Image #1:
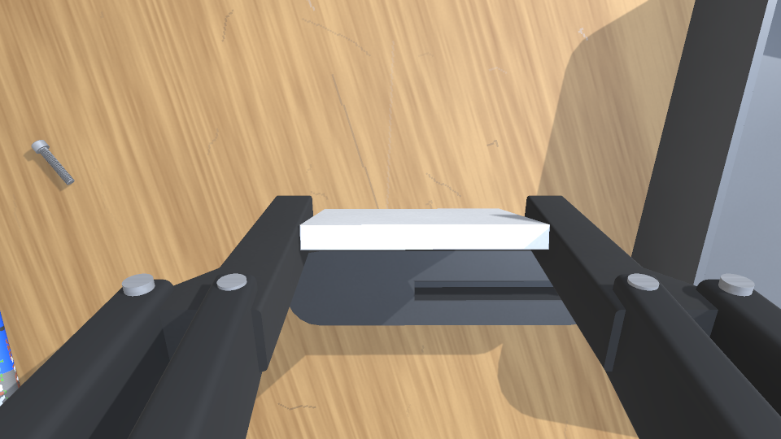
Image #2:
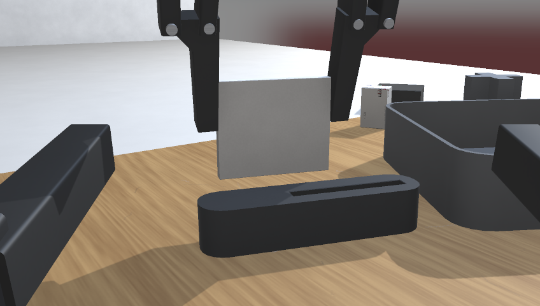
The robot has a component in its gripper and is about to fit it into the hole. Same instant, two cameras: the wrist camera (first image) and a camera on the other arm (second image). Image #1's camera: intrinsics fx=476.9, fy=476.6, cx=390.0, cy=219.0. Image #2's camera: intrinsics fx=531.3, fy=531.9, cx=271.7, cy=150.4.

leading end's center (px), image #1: (412, 217)
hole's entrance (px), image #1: (499, 291)
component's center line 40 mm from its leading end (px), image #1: (422, 233)
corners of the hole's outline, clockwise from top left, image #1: (414, 281), (585, 281), (584, 300), (414, 300)
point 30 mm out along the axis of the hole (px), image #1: (526, 318)
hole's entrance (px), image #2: (348, 187)
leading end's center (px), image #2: (274, 173)
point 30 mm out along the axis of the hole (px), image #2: (350, 124)
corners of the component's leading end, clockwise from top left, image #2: (217, 176), (324, 167), (328, 170), (219, 179)
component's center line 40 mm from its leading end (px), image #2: (274, 92)
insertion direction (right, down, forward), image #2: [0.01, 0.97, 0.26]
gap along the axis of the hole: 0.24 cm
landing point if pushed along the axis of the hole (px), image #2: (274, 177)
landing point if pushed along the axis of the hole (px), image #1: (411, 216)
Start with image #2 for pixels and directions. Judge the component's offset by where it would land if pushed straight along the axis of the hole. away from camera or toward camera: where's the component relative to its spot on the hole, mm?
away from camera, 13.0 mm
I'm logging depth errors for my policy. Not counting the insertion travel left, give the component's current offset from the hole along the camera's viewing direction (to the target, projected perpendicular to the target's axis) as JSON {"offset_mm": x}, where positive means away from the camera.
{"offset_mm": 13.0}
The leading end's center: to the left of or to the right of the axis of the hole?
left
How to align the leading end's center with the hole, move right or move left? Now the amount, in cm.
right, 3.57 cm
